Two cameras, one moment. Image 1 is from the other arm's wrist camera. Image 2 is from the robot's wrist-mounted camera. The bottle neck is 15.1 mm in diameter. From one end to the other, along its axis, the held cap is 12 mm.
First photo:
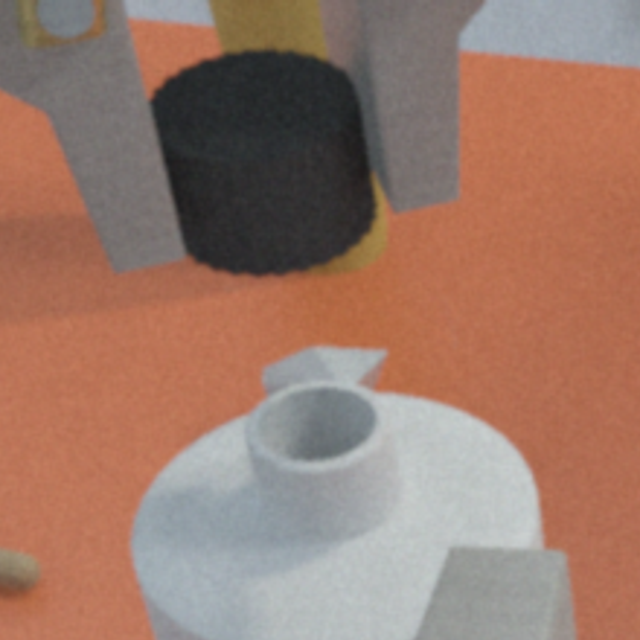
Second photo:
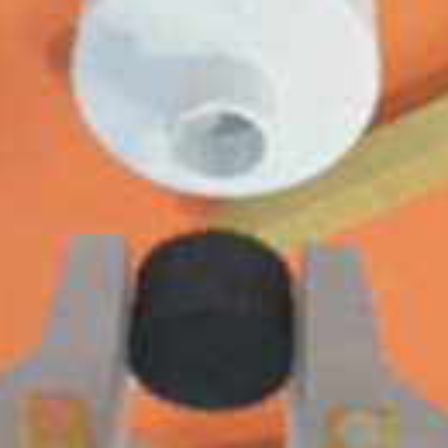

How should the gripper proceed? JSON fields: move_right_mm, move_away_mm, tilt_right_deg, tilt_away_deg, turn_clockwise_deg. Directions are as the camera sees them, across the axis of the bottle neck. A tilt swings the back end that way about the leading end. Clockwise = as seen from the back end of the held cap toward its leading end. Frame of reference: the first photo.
{"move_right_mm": 0.0, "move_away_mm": -0.1, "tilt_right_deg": 0, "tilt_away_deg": 0, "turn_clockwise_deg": 0}
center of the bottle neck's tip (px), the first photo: [317, 423]
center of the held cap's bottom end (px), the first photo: [275, 217]
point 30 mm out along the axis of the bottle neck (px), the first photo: [267, 177]
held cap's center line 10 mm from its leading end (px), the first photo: [256, 126]
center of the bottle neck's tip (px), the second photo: [221, 146]
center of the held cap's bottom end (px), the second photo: [214, 284]
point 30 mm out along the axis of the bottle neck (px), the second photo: [213, 313]
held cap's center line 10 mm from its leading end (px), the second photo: [211, 347]
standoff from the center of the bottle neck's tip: 25.4 mm
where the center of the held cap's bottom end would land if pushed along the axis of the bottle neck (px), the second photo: [221, 145]
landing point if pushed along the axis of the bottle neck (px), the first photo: [317, 423]
